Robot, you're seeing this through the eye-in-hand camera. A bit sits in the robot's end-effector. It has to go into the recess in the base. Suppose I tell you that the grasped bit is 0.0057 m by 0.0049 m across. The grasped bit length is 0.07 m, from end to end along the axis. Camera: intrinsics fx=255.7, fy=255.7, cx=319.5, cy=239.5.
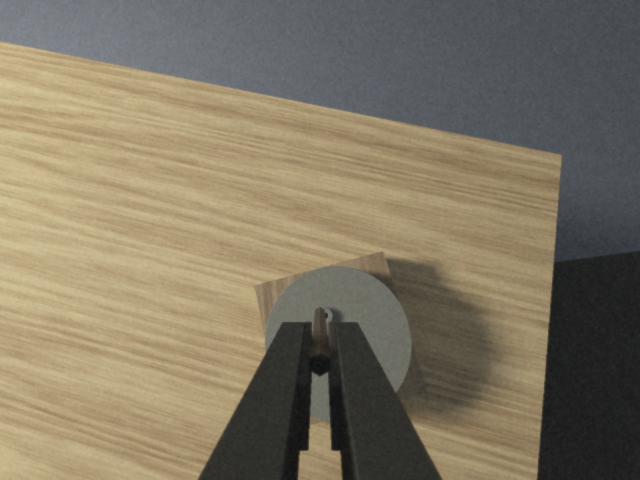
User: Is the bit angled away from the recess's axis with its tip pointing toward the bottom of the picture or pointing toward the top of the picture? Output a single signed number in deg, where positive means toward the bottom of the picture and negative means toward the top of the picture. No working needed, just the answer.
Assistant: -5.4

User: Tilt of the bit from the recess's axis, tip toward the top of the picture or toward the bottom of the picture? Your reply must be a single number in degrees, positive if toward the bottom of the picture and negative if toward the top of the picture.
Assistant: -5.4

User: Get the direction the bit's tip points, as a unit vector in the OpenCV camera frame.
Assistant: [0.00, 0.11, 0.99]

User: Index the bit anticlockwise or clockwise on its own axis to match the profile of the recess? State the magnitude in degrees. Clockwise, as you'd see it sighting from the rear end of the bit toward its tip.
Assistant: Can't tell exactly from this view: somewhere between 2.0° clockwise and 28.0° anticlockwise. I'd look again from closer, or from another side.

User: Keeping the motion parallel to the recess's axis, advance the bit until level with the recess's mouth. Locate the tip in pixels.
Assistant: [322, 305]

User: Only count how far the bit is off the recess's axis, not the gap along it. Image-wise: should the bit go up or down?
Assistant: Down

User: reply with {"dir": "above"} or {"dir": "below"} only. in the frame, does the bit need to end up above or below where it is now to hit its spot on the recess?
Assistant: {"dir": "below"}

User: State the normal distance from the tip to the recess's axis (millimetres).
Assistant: 7.5
